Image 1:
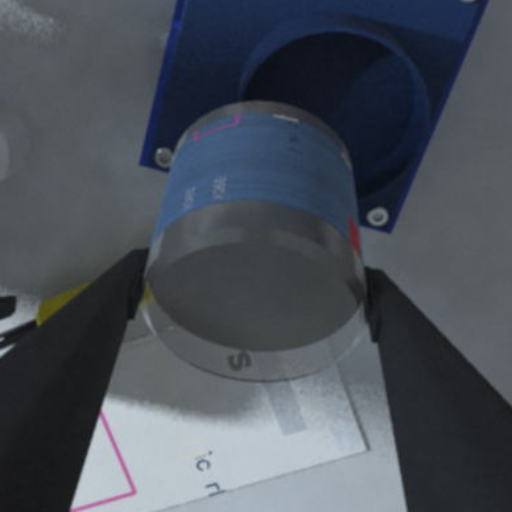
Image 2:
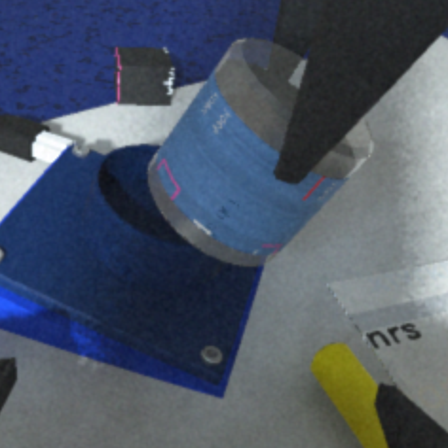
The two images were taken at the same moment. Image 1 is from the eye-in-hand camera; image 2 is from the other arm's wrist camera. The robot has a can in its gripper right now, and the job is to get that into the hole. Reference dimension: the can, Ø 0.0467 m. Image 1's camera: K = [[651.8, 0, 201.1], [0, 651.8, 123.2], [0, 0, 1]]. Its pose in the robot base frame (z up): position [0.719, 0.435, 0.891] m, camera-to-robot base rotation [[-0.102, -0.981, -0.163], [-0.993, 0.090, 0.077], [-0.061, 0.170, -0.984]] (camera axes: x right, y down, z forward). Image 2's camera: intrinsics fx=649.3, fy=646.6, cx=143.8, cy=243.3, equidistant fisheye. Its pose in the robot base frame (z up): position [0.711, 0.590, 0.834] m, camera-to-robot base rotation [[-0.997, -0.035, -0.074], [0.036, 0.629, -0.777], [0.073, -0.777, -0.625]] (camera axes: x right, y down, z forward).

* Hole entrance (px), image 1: (330, 121)
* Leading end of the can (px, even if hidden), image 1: (260, 172)
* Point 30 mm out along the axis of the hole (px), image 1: (339, 168)
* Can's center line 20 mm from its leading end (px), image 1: (257, 224)
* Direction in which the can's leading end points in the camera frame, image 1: [0.11, -0.56, 0.82]
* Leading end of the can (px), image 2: (213, 208)
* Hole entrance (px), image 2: (171, 191)
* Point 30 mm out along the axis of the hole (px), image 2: (200, 116)
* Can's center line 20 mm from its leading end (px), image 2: (250, 162)
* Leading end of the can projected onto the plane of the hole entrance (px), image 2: (201, 235)
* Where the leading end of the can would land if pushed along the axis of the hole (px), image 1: (261, 155)

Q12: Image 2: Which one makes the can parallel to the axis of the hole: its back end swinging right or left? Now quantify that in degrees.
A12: Left, 13 degrees

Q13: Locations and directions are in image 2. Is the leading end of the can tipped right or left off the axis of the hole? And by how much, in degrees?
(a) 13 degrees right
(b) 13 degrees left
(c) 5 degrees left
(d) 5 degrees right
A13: b

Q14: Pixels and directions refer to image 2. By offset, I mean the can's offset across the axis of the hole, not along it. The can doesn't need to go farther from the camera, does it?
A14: Yes, it does.

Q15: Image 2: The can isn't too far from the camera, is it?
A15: No, it isn't.

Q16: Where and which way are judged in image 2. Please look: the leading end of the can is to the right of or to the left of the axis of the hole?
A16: Right

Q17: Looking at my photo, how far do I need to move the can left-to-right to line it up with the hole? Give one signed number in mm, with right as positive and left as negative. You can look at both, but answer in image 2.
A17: -14 mm

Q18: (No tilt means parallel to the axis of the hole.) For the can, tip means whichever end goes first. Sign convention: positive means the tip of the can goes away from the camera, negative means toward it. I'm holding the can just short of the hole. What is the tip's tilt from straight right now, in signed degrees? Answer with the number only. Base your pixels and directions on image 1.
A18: -13

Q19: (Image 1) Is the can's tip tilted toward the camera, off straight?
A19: Yes.

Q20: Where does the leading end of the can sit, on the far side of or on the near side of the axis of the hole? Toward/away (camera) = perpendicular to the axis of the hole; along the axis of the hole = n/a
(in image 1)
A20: Far side

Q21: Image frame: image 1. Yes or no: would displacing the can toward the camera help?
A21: Yes
